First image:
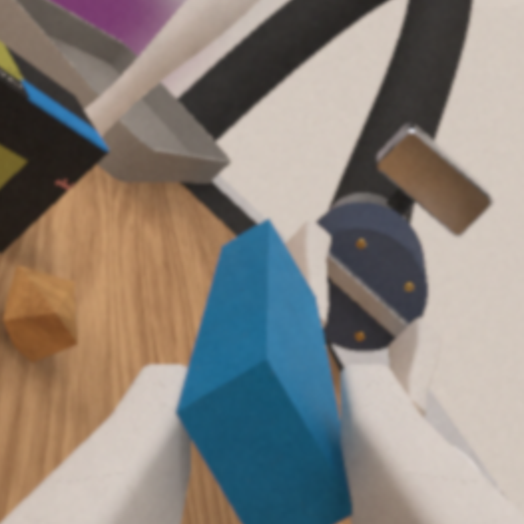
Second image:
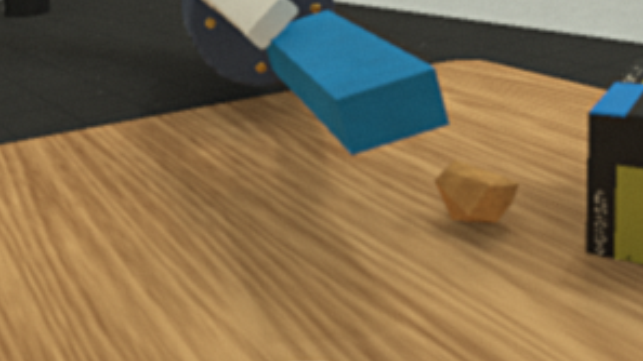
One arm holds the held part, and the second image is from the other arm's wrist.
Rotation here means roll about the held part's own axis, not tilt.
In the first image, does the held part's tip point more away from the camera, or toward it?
away
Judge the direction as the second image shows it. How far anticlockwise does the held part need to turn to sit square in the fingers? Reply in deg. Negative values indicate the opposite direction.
30.8
